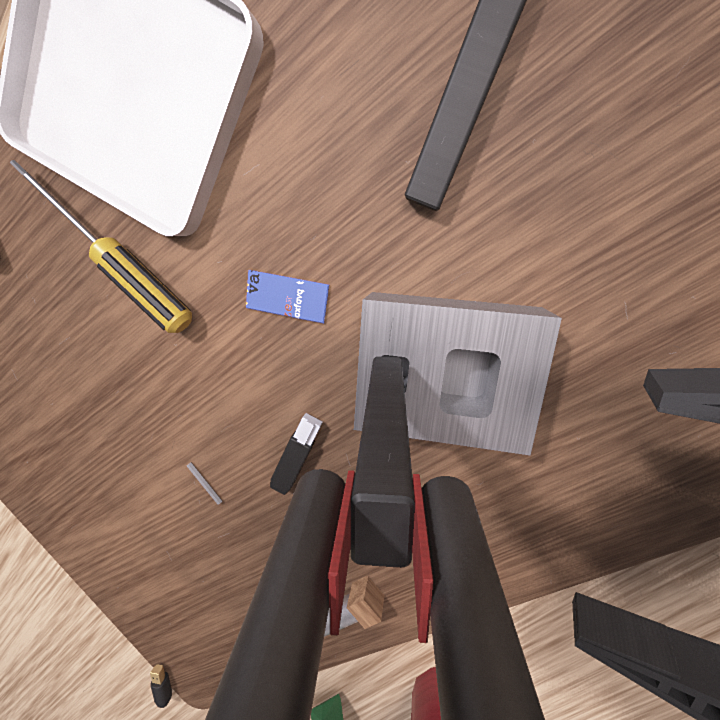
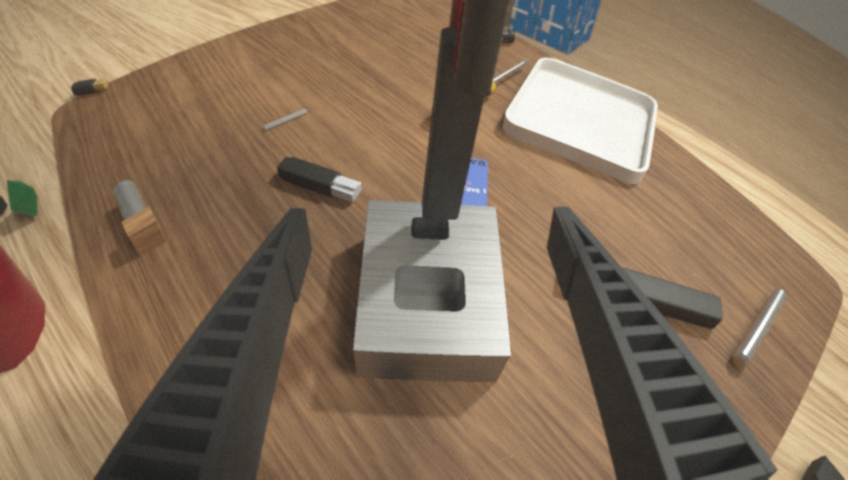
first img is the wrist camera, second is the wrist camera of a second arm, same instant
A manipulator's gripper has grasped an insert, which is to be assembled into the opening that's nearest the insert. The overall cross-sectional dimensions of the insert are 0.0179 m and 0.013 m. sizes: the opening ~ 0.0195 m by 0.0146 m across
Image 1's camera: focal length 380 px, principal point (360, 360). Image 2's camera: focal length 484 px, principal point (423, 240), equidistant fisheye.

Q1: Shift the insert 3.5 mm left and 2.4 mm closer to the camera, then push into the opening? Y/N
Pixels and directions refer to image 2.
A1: No. Swing the insert's back end 5.6 degrees farther from the camera, pivoting on its tip. Roll it 3.3 degrees clockwise, as seen from its back end. Then make that move, and push it straight in.
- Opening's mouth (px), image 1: (392, 375)
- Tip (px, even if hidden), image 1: (386, 374)
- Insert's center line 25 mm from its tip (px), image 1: (386, 395)
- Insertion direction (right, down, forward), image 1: [0.18, -0.28, 0.94]
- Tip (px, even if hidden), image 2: (439, 210)
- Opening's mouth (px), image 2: (430, 228)
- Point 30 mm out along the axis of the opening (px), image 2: (435, 186)
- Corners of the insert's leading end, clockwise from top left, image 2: (423, 201), (454, 201), (456, 219), (424, 219)
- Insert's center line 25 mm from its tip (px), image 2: (445, 177)
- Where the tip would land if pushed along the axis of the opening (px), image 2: (437, 225)
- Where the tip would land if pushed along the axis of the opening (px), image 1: (389, 367)

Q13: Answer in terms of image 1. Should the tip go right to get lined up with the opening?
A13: Yes

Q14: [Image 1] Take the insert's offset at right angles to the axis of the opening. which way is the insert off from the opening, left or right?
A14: left
